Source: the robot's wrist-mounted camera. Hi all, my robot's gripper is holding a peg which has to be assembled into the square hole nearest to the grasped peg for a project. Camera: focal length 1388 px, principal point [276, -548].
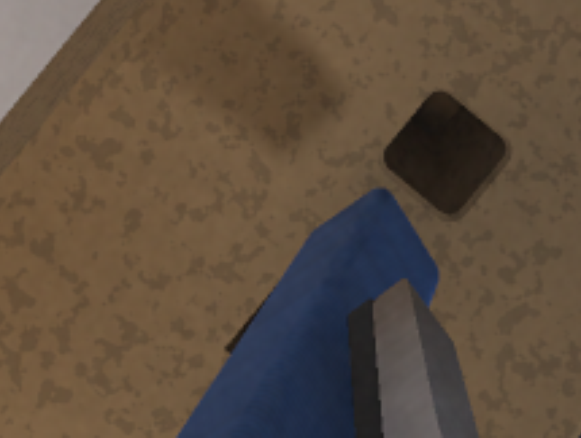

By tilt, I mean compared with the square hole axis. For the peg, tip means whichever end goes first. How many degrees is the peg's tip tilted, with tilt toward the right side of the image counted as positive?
12°
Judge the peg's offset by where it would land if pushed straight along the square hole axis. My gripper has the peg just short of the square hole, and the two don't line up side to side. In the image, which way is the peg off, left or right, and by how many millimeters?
Left, 6.4 mm
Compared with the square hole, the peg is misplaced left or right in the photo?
Left
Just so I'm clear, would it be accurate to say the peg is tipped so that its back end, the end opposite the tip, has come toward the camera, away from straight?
Yes
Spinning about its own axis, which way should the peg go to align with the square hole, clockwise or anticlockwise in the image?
It should go anticlockwise.
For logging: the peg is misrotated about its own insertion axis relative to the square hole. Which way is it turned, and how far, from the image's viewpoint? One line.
clockwise 14 degrees
